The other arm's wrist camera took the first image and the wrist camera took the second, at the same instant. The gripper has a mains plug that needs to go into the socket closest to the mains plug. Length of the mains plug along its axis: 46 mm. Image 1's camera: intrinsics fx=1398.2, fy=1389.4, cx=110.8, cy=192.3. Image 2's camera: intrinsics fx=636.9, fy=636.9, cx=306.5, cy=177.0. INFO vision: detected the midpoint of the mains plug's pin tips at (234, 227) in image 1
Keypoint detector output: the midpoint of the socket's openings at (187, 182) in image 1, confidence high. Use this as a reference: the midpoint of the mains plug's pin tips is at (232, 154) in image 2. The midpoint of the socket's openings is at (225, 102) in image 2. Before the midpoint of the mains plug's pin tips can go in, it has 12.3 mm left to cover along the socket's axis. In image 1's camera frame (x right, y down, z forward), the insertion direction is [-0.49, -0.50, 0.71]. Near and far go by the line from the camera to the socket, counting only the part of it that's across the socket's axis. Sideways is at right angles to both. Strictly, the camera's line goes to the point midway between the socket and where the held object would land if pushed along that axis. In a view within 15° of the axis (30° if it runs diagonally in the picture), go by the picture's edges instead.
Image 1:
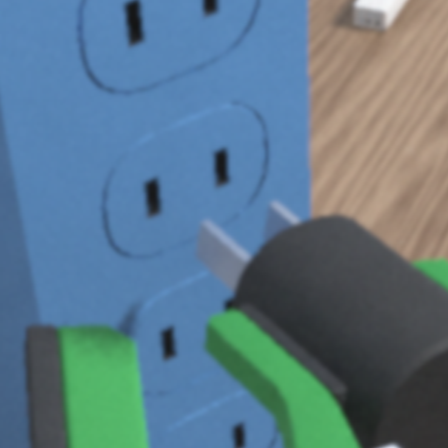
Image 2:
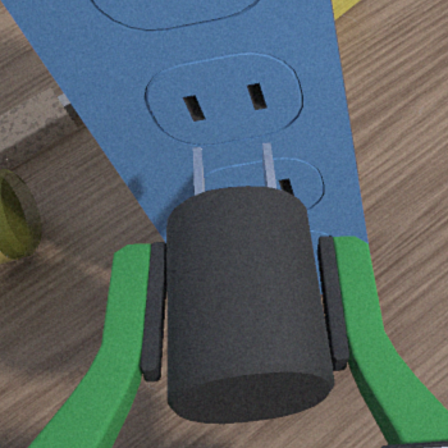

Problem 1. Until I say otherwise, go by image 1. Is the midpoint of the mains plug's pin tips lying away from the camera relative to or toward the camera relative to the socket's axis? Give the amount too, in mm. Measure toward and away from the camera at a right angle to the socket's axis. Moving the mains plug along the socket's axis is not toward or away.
away, 1.3 mm
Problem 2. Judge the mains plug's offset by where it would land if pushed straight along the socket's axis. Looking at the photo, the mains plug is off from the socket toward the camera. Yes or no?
No
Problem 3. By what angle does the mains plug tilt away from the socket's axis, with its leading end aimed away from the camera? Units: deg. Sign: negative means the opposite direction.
-0.9
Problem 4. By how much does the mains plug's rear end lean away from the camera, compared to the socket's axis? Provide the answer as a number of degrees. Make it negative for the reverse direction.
0.9
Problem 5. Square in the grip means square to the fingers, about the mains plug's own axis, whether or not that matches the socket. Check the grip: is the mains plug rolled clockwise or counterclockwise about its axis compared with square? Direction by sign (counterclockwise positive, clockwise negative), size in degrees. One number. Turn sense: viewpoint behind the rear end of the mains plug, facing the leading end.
0.0
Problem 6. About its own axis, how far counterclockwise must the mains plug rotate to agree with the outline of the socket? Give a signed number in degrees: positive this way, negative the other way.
12.8
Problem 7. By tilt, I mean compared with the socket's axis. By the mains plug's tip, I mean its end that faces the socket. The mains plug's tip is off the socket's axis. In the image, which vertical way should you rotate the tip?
Up
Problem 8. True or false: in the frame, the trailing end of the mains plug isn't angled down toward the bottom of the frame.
True
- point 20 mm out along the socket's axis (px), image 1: (259, 250)
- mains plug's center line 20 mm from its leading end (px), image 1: (317, 298)
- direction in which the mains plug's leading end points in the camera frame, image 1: [-0.52, -0.49, 0.70]
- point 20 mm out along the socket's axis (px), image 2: (228, 184)
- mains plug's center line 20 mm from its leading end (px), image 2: (240, 246)
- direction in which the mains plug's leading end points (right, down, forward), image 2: [-0.13, -0.79, 0.59]
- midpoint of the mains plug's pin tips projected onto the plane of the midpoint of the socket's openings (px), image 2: (230, 106)
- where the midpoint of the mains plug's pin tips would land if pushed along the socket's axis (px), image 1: (191, 187)
